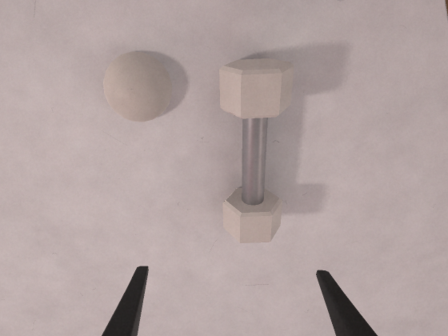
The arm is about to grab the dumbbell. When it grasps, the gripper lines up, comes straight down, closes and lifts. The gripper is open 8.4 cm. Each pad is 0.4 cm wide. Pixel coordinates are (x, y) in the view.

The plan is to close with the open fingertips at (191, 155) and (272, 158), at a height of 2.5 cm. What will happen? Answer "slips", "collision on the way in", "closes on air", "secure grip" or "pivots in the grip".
secure grip
